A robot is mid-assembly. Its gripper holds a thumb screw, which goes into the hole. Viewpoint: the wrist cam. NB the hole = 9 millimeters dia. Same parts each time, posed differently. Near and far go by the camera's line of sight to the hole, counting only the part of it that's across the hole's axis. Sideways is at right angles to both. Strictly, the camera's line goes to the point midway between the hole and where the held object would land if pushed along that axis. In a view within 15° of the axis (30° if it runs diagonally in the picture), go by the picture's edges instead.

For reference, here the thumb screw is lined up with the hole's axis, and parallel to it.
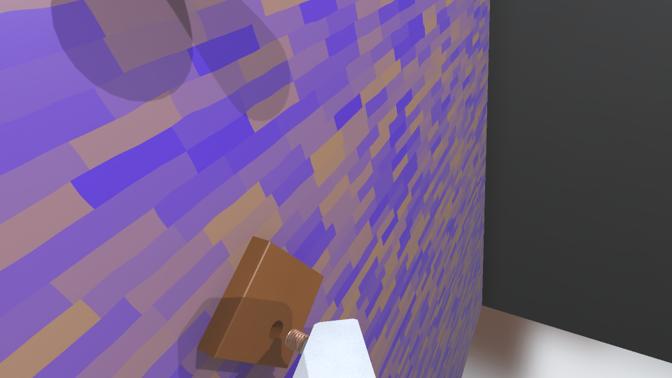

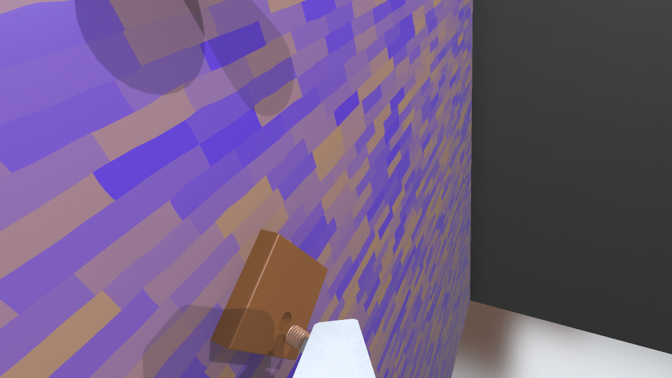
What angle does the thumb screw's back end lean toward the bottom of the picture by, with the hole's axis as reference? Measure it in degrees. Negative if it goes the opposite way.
7
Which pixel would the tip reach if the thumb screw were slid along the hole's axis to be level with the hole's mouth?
[279, 328]
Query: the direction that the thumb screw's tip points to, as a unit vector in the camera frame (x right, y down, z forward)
[-0.80, -0.21, 0.56]

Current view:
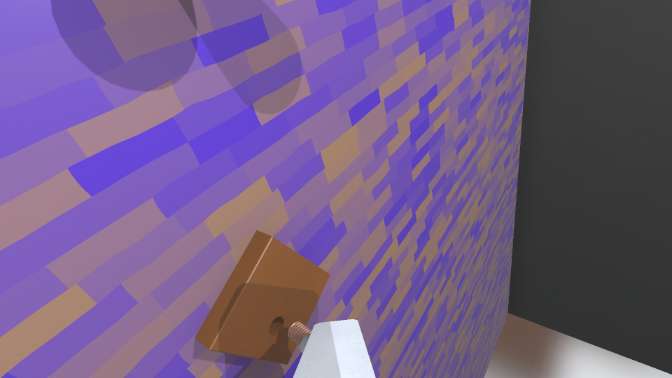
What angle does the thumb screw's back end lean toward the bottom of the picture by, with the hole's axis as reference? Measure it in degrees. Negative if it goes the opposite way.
4
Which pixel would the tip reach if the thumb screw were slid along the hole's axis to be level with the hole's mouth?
[283, 322]
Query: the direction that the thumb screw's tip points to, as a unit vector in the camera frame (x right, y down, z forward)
[-0.74, -0.24, 0.63]

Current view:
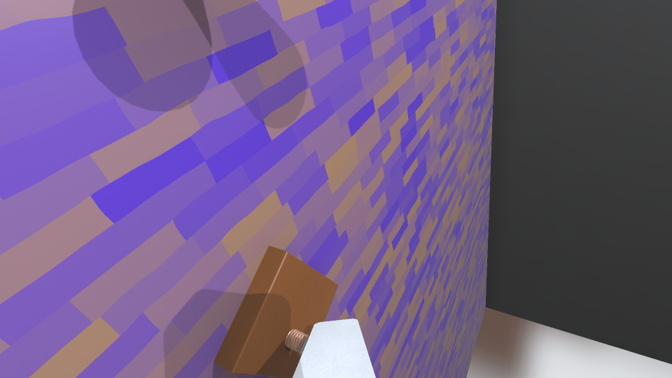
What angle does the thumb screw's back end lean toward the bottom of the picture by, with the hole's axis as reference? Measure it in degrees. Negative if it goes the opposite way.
0
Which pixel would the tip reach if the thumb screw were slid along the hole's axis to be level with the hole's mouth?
[290, 337]
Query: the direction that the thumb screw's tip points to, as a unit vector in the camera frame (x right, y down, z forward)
[-0.83, -0.14, 0.54]

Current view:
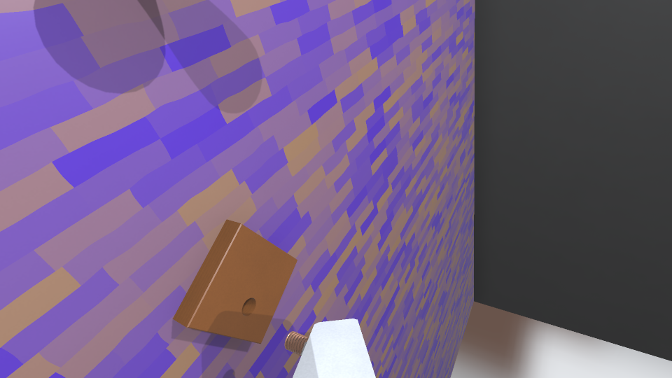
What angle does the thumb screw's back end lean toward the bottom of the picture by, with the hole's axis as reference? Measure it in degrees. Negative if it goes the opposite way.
-3
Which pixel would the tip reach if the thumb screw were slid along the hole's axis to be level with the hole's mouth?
[243, 316]
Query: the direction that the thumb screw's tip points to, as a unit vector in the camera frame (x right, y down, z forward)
[-0.86, -0.11, 0.50]

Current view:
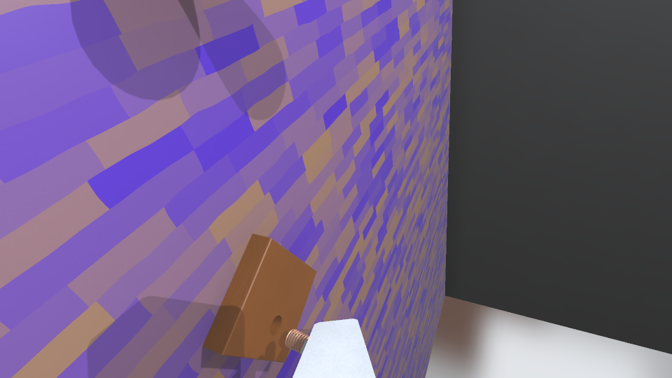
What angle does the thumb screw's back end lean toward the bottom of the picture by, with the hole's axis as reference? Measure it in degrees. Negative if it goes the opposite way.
4
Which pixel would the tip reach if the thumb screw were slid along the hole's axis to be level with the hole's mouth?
[271, 330]
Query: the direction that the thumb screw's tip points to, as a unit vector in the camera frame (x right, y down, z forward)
[-0.83, -0.14, 0.54]

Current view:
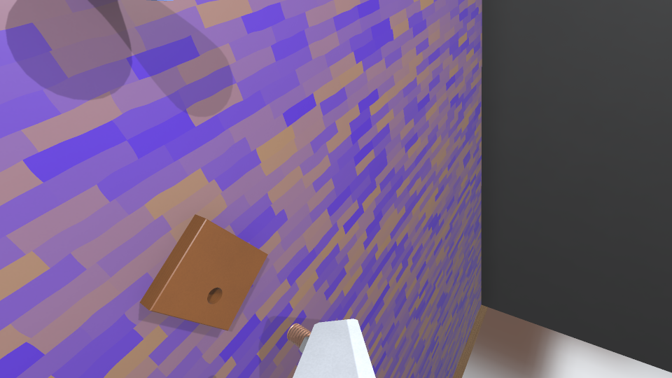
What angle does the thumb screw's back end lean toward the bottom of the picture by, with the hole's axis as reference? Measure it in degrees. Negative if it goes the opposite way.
3
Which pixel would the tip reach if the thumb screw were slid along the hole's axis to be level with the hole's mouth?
[221, 289]
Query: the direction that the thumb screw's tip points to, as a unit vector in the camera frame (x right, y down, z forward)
[-0.77, -0.22, 0.59]

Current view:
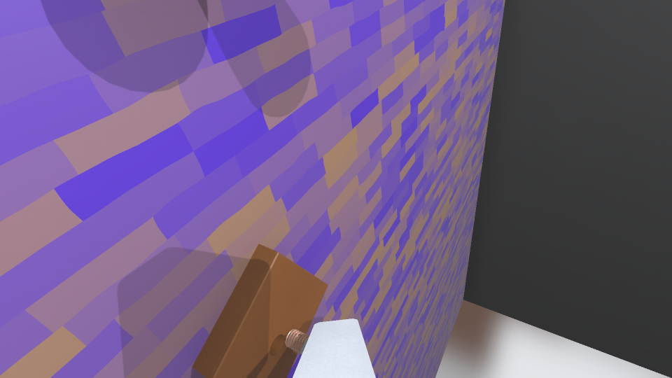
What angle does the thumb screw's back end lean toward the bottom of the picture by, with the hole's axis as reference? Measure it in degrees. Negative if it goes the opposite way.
-2
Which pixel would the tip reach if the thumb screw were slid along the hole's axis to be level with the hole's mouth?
[289, 336]
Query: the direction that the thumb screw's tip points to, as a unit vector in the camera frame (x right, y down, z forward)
[-0.83, -0.14, 0.54]
